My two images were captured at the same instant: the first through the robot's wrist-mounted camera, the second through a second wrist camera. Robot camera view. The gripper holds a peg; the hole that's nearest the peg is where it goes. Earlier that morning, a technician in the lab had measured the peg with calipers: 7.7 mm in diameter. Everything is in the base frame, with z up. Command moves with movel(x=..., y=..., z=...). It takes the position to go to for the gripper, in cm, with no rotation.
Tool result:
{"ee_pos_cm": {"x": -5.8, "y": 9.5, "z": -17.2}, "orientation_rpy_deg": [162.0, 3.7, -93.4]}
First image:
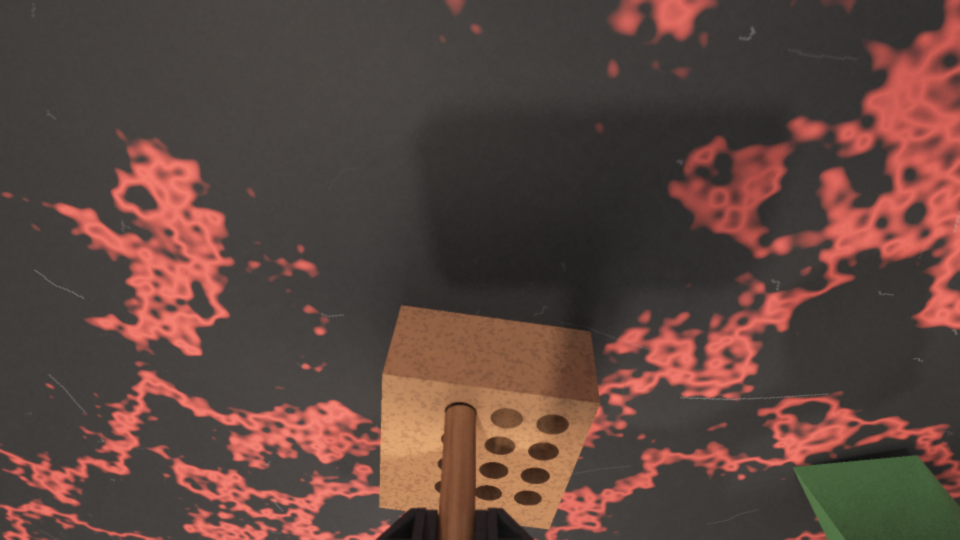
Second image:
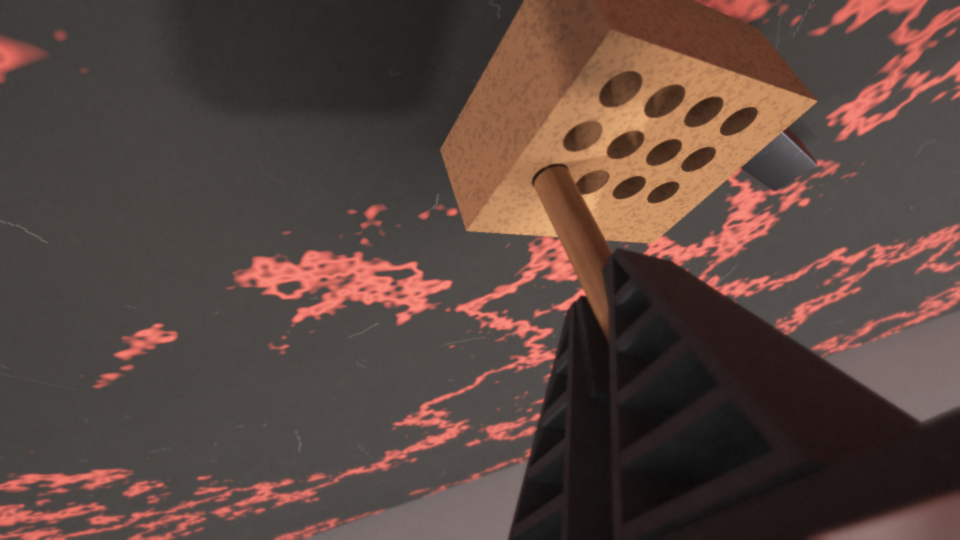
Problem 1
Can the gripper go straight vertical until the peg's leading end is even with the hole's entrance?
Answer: movel(x=-5.8, y=9.5, z=-17.2)

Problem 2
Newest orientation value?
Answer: [162.0, 3.7, -93.4]

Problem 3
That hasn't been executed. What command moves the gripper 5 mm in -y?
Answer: movel(x=-5.8, y=9.0, z=-17.2)
